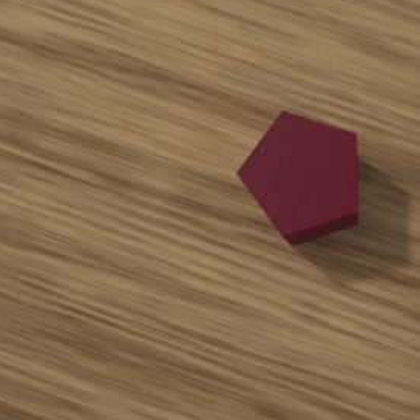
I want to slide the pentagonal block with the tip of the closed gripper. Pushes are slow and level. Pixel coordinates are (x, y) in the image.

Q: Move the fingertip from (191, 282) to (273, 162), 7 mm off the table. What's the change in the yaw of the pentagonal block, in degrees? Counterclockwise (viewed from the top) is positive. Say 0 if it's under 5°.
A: -35
